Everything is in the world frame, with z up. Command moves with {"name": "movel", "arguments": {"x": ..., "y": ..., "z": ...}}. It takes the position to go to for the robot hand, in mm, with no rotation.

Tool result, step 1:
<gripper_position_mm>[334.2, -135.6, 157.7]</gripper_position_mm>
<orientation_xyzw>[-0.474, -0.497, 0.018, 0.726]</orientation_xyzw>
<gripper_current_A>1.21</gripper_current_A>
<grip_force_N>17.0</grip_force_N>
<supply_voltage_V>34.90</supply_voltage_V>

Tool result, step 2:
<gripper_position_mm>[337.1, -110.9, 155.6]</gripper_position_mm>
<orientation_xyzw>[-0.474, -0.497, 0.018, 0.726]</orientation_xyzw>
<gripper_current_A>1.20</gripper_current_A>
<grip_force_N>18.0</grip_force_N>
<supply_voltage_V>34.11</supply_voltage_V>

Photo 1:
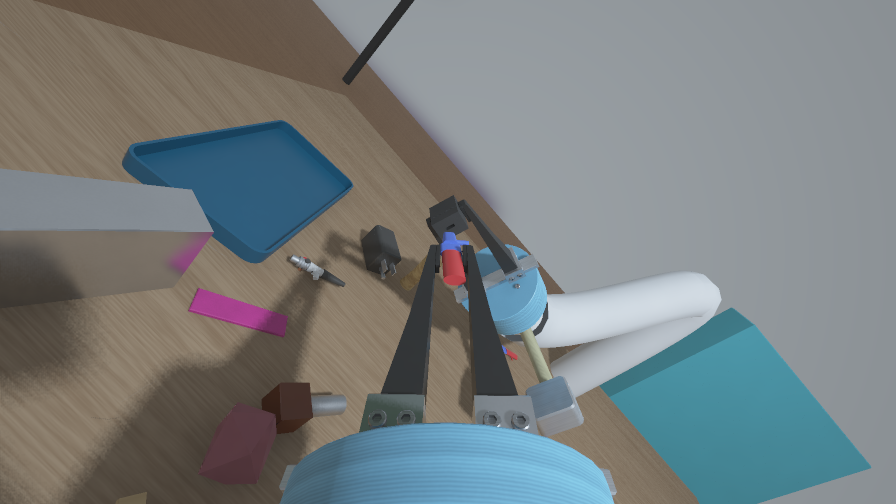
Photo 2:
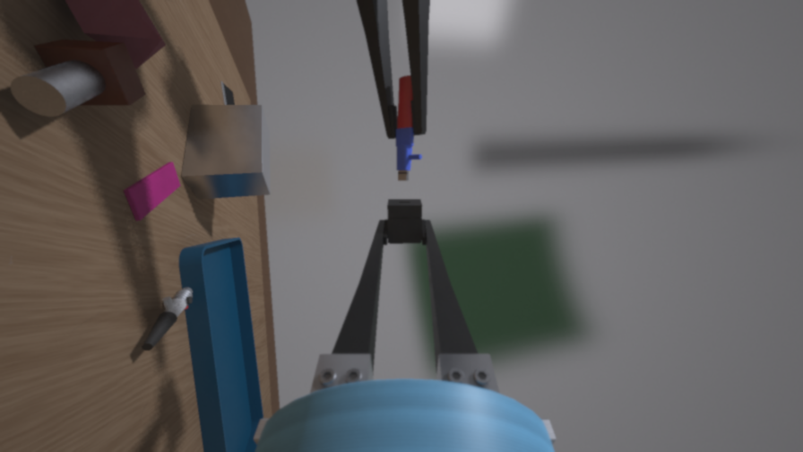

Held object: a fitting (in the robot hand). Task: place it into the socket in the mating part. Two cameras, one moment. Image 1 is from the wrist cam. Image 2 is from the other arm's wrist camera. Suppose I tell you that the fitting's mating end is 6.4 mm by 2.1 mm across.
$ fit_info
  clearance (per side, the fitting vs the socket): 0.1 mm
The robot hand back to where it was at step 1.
{"name": "movel", "arguments": {"x": 334.2, "y": -135.6, "z": 157.7}}

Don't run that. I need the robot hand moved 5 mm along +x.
{"name": "movel", "arguments": {"x": 342.1, "y": -110.9, "z": 155.6}}

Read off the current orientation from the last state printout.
[-0.474, -0.497, 0.018, 0.726]
